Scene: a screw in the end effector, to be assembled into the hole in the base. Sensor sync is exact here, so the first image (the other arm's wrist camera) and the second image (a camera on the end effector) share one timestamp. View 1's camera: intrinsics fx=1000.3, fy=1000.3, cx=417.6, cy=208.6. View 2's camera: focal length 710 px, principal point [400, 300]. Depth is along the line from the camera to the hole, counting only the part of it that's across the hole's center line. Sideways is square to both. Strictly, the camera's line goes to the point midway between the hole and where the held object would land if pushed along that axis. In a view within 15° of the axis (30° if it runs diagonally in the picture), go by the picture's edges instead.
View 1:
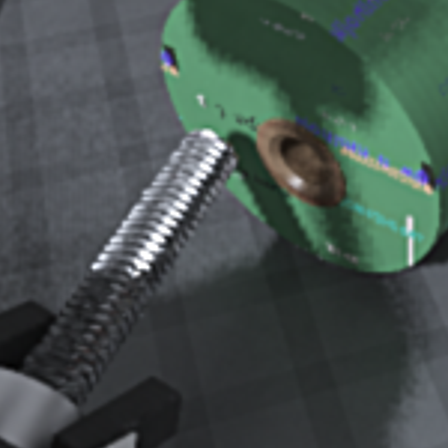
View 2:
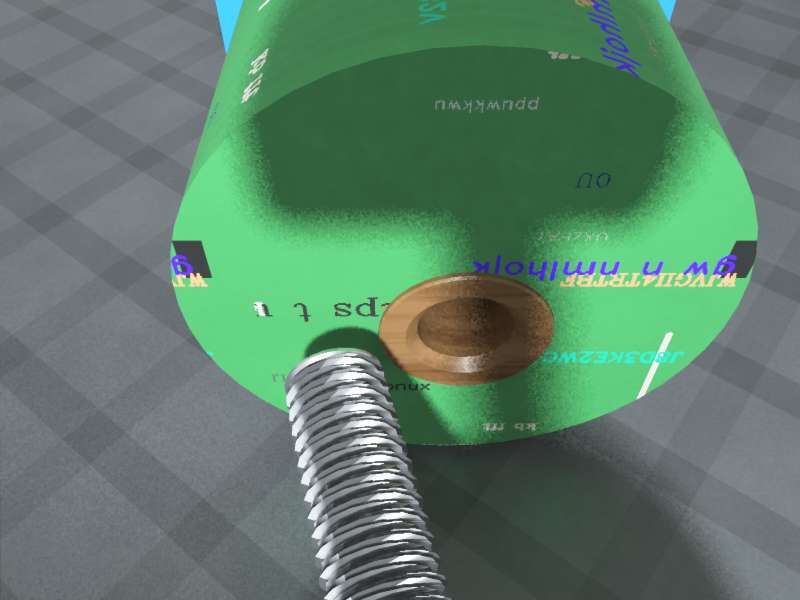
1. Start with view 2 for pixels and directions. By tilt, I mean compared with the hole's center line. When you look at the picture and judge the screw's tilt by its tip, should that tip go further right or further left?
The tip should go further right.

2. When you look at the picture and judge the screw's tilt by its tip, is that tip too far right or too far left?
The tip is too far left.

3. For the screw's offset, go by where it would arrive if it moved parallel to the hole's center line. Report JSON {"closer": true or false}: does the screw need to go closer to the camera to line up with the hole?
{"closer": false}

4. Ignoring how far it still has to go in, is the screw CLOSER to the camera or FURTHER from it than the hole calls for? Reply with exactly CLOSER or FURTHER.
CLOSER

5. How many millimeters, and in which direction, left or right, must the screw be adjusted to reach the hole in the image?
21.6 mm, right

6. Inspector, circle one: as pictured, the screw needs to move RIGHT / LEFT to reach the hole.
Right
